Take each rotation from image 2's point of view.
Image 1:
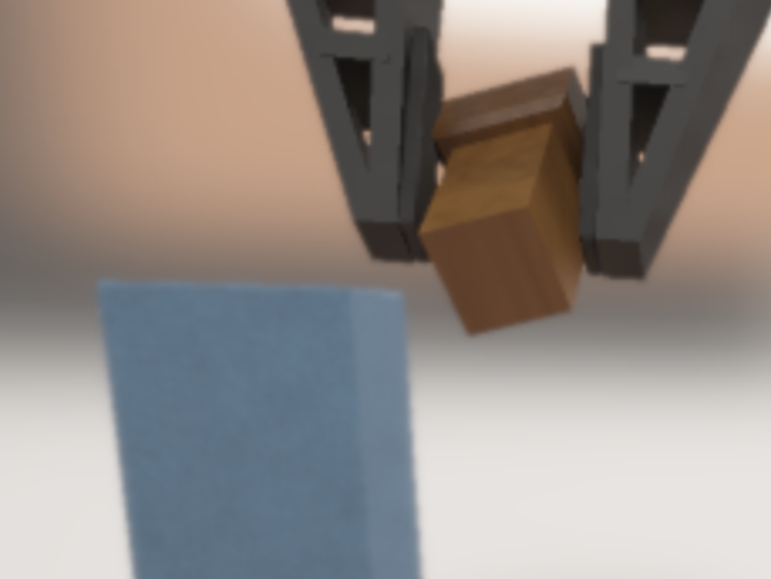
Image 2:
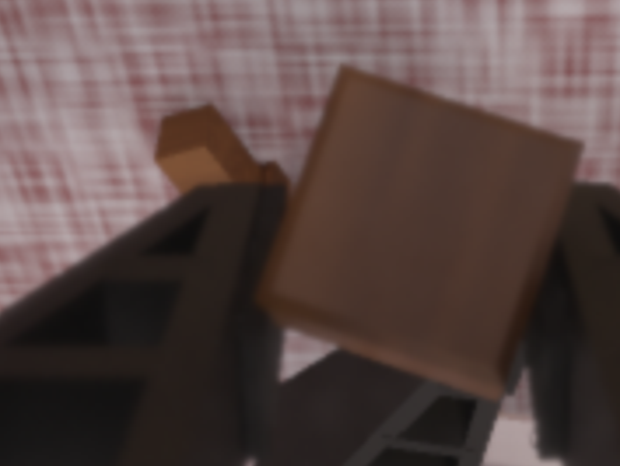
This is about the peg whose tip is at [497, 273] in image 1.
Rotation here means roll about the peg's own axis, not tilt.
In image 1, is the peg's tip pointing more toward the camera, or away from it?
Toward

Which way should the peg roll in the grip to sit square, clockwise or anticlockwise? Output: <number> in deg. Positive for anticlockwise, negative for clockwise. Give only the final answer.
19.1

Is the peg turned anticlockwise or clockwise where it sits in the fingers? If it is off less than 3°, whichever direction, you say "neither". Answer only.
Clockwise

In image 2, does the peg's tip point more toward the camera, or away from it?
Away
